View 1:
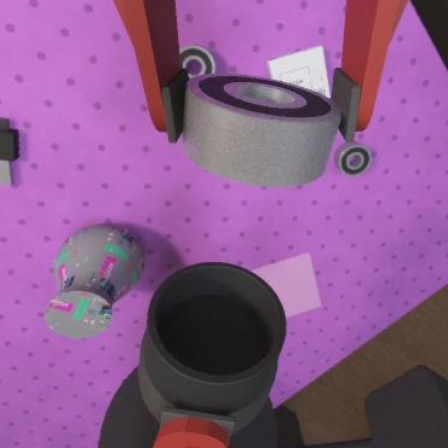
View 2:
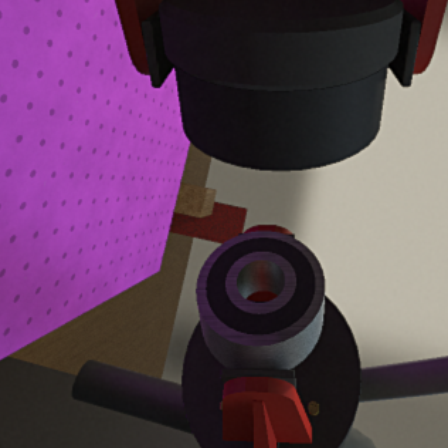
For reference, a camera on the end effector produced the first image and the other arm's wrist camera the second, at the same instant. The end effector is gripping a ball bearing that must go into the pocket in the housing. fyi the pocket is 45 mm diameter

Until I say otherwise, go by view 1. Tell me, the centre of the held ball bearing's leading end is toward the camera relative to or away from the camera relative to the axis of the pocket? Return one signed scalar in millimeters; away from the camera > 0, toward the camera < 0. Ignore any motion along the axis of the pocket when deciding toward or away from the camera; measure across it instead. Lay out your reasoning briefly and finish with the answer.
View 1: leading end at (255, 148), pocket at (219, 311)
View 2: leading end at (261, 280), pocket at (281, 114)
Let g be the gap along the axis, d the offset away from view 1's camera, and s the offset to the right in view 1
s ≈ -0.4 mm
In view 1 it looks 46.1 mm out along the axis: 0.63 g + 0.78 d = 46.1
In view 2 it looks 56.9 mm out along the axis: 0.88 g + 0.02 d + 0.47 s = 56.9
Solving: g = 64.7 mm, d = 6.8 mm
Final answer: +6.8

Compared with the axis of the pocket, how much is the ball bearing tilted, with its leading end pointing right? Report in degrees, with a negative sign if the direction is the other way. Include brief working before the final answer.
Leading end at (255, 148)
10 mm back along its center line: (261, 118)
If it were straight, that would be at (262, 118)
The difference has a component of 1.2 px left
At about 3.43 px/mm, that's 1.2 / 3.43 = 0.3 mm
Its back end leans asin(0.3 / 10) = 2° that way, so its leading end points right
Final answer: +2
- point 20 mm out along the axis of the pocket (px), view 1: (228, 272)
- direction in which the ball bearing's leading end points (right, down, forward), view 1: [-0.17, 0.88, 0.44]
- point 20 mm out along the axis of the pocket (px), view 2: (281, 175)
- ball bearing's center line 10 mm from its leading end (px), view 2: (261, 298)
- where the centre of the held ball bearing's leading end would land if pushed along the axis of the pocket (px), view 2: (254, 113)
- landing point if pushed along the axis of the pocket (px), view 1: (222, 296)

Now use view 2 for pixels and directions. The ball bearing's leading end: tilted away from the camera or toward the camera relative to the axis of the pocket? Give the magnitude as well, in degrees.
2 degrees toward

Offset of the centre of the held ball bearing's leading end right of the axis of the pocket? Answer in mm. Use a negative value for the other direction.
-7.0

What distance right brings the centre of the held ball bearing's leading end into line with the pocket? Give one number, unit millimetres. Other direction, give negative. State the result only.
+7.0

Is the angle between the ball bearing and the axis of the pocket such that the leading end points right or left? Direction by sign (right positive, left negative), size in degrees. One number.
0
